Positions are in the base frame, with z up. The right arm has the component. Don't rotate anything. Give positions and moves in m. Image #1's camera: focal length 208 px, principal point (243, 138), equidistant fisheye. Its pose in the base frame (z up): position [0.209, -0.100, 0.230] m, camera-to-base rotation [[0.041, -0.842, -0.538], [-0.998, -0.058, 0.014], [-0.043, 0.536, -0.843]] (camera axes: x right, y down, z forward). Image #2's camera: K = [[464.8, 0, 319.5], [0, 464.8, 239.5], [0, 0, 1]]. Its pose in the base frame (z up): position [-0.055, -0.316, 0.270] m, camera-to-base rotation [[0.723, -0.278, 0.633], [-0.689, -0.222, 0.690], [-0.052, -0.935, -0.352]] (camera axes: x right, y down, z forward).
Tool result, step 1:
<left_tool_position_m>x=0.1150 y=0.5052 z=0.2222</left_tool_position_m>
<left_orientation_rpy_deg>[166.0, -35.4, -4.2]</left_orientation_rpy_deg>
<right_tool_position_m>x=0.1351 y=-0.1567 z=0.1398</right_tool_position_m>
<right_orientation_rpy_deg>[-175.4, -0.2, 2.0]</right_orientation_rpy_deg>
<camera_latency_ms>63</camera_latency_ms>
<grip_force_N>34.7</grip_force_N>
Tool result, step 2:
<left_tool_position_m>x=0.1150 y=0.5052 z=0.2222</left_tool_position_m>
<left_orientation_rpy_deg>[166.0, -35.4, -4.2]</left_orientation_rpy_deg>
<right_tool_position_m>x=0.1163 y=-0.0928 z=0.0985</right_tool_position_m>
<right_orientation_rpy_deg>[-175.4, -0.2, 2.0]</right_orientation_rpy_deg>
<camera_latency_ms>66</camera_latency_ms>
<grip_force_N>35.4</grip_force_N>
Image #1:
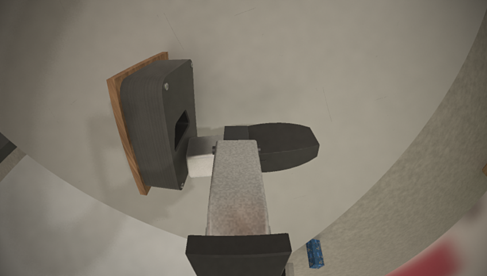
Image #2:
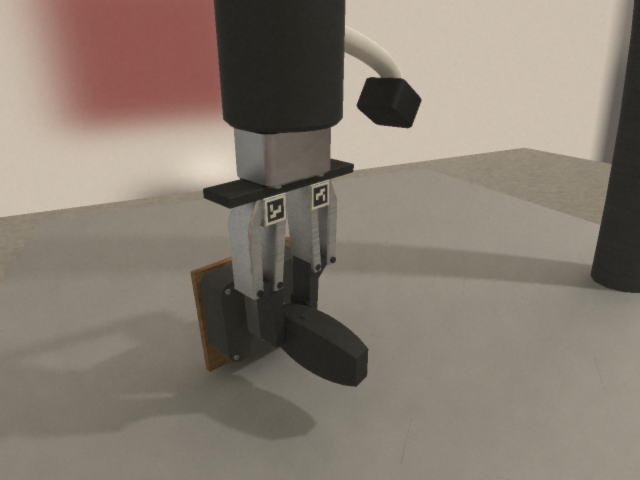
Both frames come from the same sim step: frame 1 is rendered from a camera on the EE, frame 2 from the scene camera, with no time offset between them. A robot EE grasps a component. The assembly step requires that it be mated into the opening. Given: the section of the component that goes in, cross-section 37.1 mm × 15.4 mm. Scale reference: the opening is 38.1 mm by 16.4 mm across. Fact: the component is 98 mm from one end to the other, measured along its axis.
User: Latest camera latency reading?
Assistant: 66 ms
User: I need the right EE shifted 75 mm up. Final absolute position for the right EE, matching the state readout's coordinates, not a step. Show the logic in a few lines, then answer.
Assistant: Now at x=0.1163 y=-0.0928 z=0.0985
Move by x=0.0000 y=0.0000 z=0.0750
x: 0.1163 + 0.0000 = 0.1163
y: -0.0928 + 0.0000 = -0.0928
z: 0.0985 + 0.0750 = 0.1735
Answer: x=0.1163 y=-0.0928 z=0.1735
